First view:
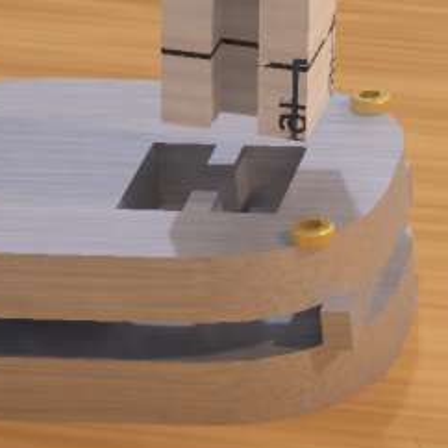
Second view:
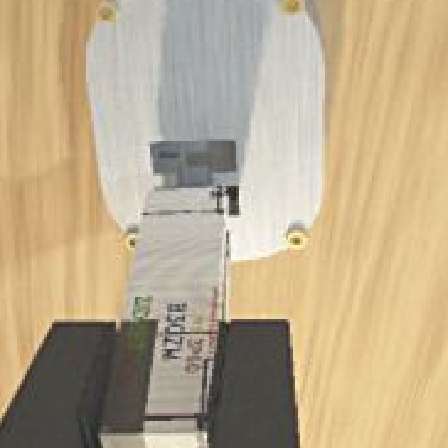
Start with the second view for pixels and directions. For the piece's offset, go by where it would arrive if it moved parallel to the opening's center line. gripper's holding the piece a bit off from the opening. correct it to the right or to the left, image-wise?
to the left
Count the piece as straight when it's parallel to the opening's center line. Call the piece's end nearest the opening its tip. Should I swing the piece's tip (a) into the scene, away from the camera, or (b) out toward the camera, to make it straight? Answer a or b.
a
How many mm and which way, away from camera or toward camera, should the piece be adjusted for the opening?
4.4 mm toward the camera.
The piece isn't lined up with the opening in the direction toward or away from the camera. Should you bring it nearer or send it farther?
Nearer
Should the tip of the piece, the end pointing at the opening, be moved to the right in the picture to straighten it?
Yes
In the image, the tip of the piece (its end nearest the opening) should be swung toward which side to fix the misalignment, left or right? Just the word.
right
